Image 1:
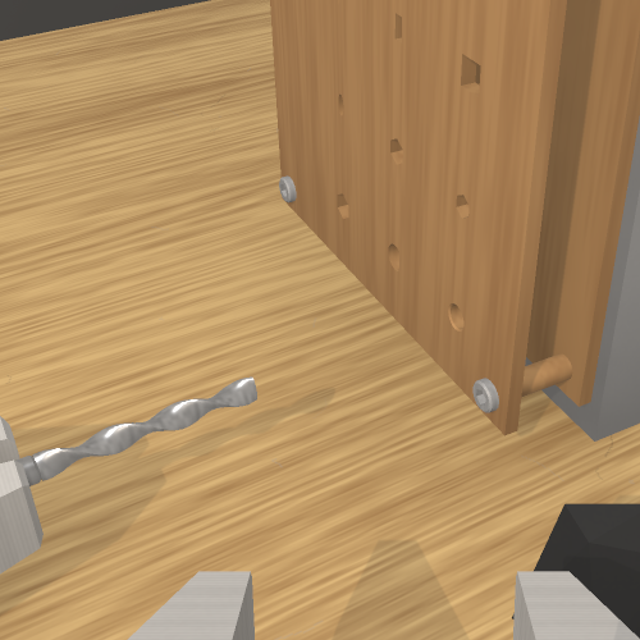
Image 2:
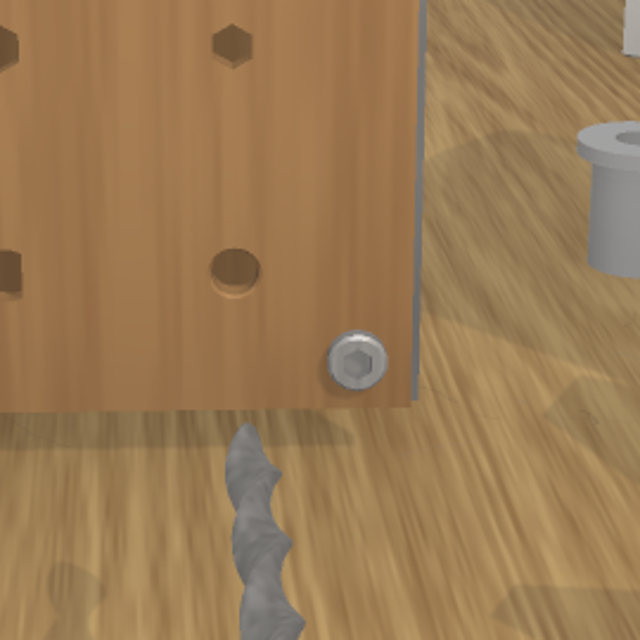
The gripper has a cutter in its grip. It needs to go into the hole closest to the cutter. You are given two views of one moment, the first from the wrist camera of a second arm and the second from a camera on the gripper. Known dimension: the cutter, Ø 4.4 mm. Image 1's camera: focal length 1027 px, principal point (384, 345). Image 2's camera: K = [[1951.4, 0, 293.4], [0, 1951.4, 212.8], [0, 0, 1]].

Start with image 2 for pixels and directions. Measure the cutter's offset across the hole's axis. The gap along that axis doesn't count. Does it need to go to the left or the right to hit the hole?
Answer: left
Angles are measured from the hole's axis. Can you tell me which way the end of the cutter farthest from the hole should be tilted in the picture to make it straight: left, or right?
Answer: Left
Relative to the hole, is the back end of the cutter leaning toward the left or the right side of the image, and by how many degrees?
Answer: Toward the right side, 3 degrees
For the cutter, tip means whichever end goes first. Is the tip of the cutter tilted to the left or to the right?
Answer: The tip is tilted to the left.
